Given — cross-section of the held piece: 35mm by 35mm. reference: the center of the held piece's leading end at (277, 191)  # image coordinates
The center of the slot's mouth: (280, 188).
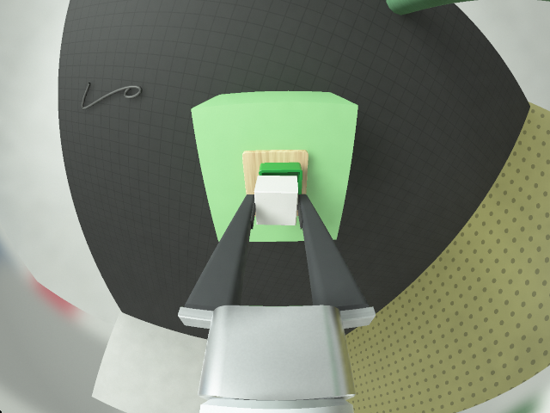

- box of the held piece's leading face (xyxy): [258, 175, 296, 206]
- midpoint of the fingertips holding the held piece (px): (276, 197)
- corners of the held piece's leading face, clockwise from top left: (258, 175), (296, 176), (294, 206), (260, 205)
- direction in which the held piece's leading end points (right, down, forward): [0.04, -0.58, 0.82]
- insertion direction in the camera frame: [0.00, -0.57, 0.82]
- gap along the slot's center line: 8.6 mm
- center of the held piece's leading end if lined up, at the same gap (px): (281, 193)
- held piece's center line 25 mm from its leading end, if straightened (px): (277, 207)
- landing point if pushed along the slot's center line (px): (277, 187)
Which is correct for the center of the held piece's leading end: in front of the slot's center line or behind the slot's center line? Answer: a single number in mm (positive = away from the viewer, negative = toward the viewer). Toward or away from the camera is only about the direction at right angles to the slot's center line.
-1.9
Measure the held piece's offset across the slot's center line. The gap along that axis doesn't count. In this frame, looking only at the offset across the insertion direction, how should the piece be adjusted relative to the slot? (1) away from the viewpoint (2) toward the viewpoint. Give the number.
1
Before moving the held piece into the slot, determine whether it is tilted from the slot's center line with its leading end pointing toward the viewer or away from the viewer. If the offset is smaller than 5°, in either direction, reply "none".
none
